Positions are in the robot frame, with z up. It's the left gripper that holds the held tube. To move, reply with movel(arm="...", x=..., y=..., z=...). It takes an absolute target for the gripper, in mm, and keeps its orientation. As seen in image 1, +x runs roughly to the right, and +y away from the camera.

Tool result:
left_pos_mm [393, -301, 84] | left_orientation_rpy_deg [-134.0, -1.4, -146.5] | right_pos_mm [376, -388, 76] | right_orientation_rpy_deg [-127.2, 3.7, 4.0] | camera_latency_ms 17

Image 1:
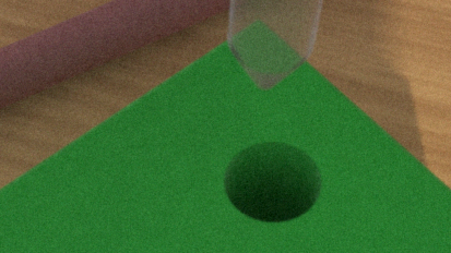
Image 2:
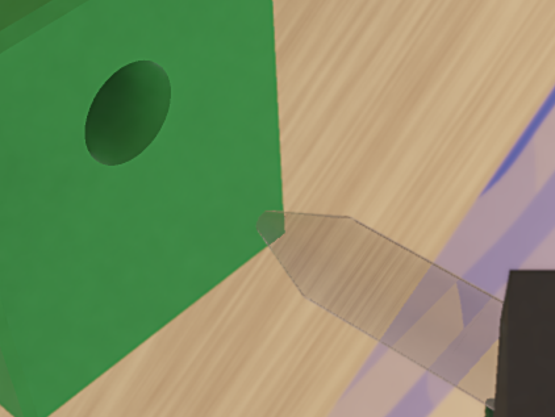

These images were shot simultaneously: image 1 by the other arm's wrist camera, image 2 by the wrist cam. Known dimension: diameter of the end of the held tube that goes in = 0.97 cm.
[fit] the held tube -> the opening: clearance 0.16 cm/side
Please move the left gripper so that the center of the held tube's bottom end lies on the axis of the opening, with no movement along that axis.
movel(arm="left", x=395, y=-300, z=84)
